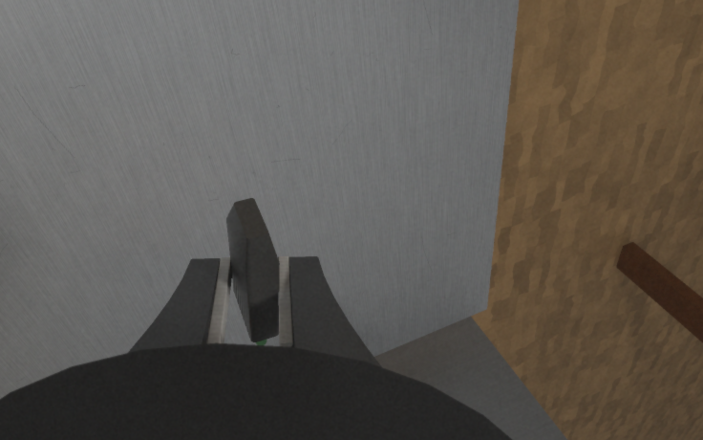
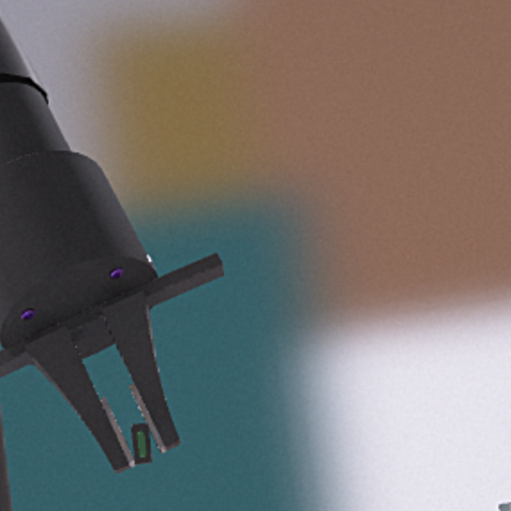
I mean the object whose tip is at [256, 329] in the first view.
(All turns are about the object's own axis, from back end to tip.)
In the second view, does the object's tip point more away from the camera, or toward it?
Toward
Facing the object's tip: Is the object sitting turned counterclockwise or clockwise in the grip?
Clockwise
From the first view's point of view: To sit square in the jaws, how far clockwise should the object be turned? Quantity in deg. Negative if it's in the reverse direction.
18.2
